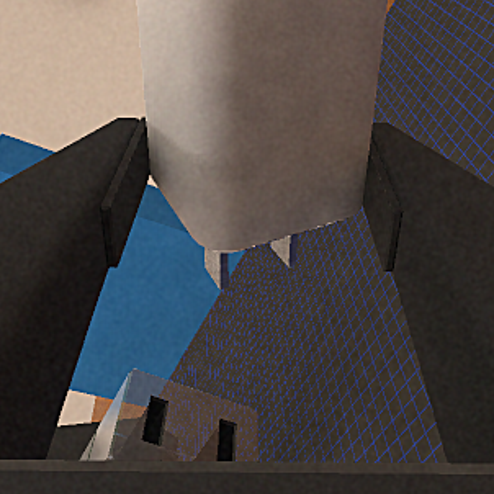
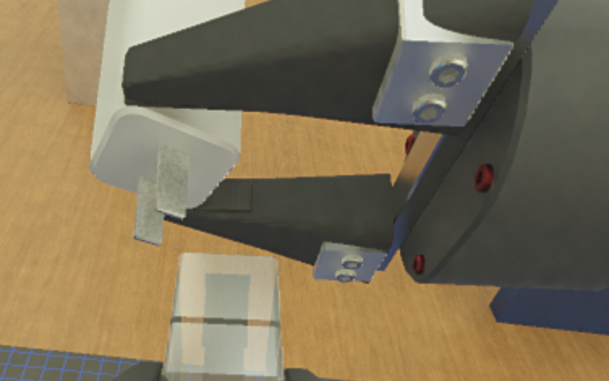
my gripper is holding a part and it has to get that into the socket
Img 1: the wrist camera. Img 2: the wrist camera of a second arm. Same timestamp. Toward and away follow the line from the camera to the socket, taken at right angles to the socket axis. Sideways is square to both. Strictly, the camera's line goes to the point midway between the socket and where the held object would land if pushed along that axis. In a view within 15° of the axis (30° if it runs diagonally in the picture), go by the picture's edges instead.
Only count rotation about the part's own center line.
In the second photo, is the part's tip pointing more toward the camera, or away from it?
toward
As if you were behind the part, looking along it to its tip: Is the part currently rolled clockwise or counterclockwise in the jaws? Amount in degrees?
counterclockwise, 27.4 deg
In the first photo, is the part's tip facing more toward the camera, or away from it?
away
